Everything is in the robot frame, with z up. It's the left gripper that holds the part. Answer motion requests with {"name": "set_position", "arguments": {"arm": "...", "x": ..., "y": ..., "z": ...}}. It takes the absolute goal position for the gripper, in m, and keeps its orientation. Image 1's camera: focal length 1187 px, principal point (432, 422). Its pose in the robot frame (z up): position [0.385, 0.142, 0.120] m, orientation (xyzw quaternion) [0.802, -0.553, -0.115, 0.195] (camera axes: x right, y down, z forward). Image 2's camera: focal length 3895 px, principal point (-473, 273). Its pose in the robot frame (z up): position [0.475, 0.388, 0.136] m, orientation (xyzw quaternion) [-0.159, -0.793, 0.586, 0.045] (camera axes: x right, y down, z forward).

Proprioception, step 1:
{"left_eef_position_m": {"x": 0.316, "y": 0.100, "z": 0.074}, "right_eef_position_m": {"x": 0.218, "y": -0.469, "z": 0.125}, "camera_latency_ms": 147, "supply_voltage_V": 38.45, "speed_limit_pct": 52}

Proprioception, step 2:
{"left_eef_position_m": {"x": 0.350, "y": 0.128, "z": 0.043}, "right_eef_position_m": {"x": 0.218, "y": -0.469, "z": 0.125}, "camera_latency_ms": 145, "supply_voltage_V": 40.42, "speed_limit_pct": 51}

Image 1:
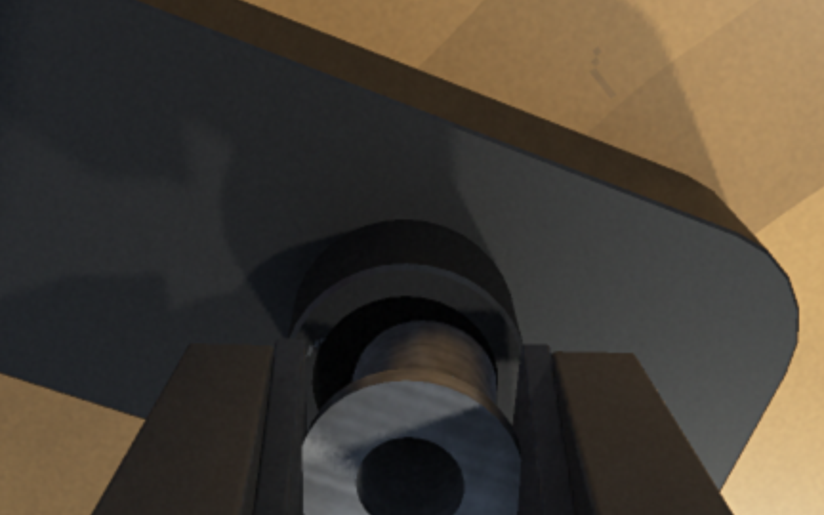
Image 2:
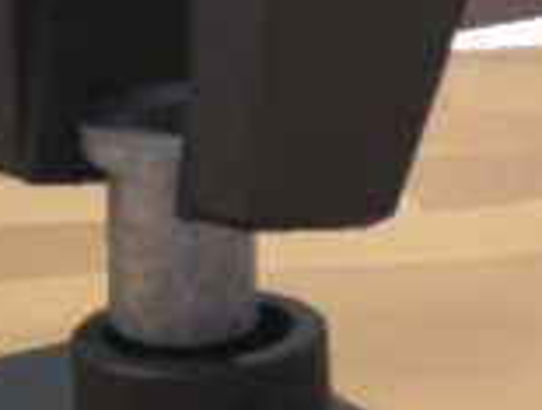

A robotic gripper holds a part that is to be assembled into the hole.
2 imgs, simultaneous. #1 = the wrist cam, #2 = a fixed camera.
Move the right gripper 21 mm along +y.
{"name": "set_position", "arguments": {"arm": "right", "x": 0.218, "y": -0.448, "z": 0.125}}
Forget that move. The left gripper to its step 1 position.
{"name": "set_position", "arguments": {"arm": "left", "x": 0.316, "y": 0.100, "z": 0.074}}
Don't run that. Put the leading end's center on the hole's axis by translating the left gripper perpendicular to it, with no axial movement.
{"name": "set_position", "arguments": {"arm": "left", "x": 0.350, "y": 0.129, "z": 0.043}}
